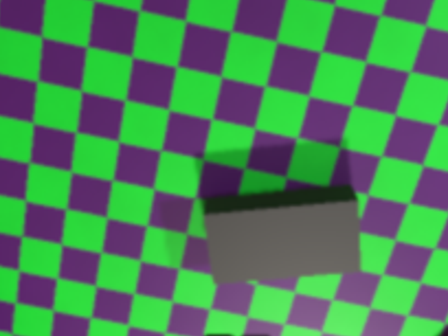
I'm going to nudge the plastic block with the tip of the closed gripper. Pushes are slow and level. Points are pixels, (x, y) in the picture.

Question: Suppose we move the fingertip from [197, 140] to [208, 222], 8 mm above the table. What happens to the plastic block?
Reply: It slides, and turns counterclockwise by about 15° (seen from above).

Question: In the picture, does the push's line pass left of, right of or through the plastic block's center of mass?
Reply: Left of it

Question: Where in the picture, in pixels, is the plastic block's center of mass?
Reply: [282, 234]

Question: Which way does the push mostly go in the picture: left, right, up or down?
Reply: down
